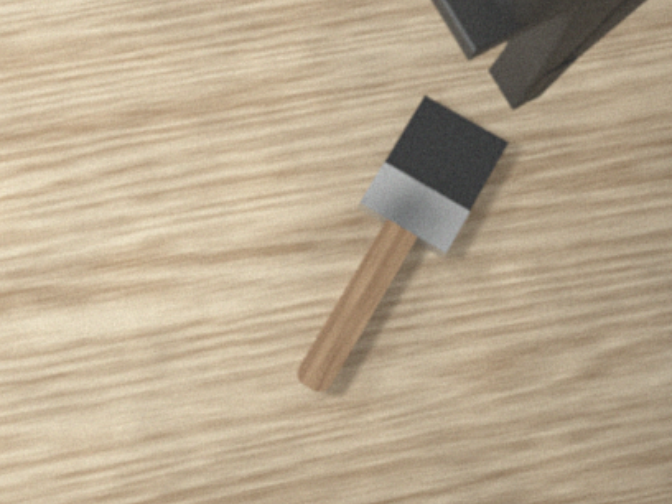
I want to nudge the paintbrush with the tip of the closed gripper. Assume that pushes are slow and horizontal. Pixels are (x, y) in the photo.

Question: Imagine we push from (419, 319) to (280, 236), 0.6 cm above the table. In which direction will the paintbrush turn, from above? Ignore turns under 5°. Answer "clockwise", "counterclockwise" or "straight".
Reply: clockwise
